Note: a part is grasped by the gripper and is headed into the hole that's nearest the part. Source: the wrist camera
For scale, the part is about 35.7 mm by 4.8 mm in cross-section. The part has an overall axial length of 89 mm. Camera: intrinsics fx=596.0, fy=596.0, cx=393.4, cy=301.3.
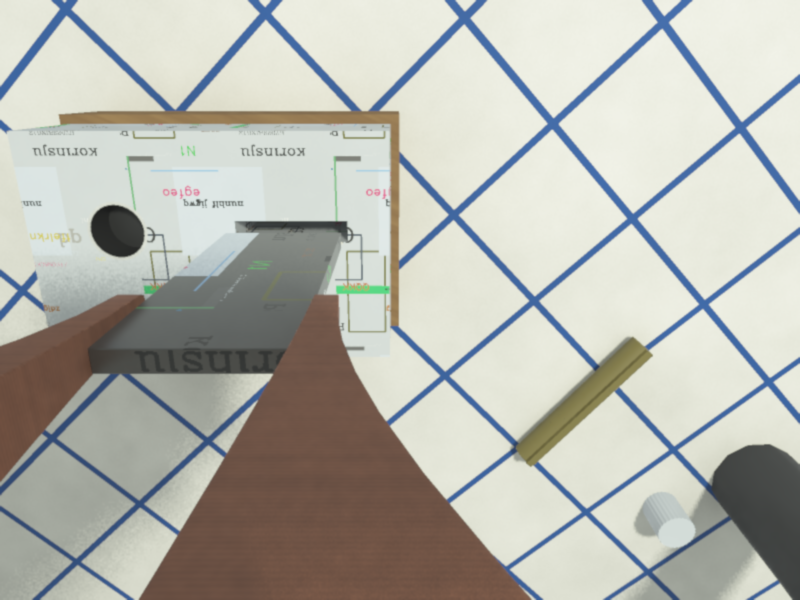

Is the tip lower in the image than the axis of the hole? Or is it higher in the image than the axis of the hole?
higher
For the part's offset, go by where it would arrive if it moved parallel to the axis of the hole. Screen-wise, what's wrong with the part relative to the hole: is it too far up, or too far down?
It's too far up on the screen.
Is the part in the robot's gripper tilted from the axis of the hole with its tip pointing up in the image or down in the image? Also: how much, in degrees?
0 deg
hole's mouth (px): [291, 231]
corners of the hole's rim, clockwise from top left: [234, 221], [347, 221], [348, 241], [236, 241]
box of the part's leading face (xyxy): [225, 232, 341, 247]
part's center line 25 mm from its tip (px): [267, 261]
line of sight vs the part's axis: 17 deg
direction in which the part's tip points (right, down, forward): [0.00, -0.33, 0.94]
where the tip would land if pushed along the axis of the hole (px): [292, 228]
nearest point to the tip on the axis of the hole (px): [282, 243]
